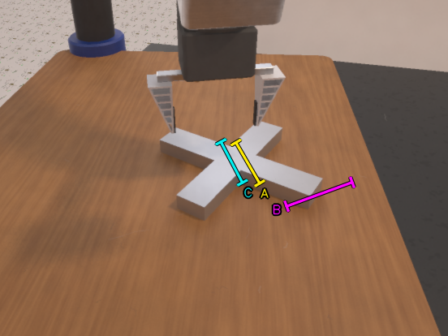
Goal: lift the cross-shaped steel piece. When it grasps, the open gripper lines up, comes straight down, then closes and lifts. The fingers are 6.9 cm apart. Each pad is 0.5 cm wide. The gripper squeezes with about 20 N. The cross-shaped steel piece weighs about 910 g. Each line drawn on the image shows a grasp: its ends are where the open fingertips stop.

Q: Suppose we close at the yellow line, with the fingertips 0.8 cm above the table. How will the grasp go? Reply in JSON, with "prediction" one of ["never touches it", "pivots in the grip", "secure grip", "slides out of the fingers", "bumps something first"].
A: {"prediction": "bumps something first"}
